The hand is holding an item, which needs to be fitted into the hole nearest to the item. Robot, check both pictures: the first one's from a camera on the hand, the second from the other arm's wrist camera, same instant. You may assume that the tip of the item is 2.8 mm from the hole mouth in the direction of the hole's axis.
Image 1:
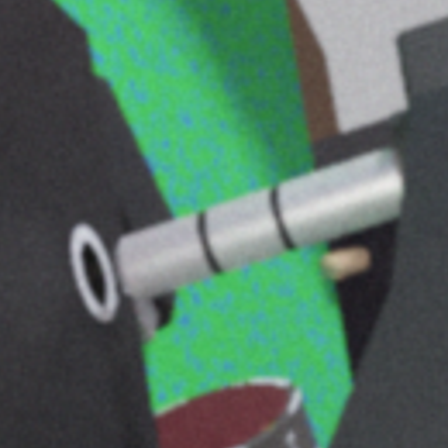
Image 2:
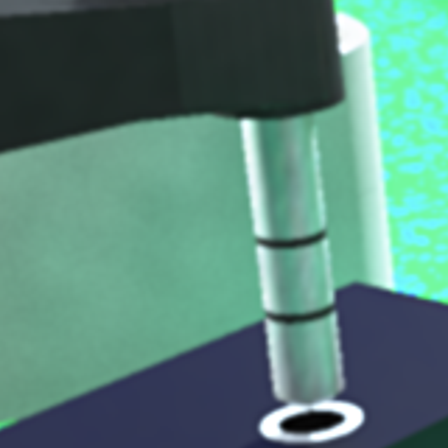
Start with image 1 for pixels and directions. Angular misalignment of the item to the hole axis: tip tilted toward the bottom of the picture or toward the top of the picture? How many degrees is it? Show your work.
Tip at (124, 271)
20 mm back along its center line: (314, 208)
If it were straight, that would be at (314, 208)
The difference has a component of 0.4 px toward the top of the picture
At about 10.5 px/mm, that's 0.4 / 10.5 = 0.0 mm
Its rear end leans asin(0.0 / 20) = 0° that way
Answer: 0°
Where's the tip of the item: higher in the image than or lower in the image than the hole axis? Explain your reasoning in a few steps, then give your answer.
Tip at (124, 271), hole at (94, 273)
Gap along the axis ≈ 2.8 mm
Pushed straight in, it lands at (97, 280)
Its miss has a component of 7.6 px toward the bottom of the picture
Scale that way ≈ 10.32 px/mm
Offset = 7.6 / 10.32 = 0.7 mm
Answer: Lower
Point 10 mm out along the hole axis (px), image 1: (188, 242)
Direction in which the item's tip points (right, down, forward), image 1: [-0.94, 0.33, 0.12]
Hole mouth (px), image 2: (312, 422)
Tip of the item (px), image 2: (310, 398)
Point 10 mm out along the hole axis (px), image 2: (301, 327)
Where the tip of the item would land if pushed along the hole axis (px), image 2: (313, 425)
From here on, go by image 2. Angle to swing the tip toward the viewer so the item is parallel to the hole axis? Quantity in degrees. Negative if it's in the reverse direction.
0
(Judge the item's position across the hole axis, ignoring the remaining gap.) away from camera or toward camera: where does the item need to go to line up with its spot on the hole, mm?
away from camera, 0.9 mm
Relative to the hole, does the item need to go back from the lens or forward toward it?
Back from the lens, 0.9 mm.
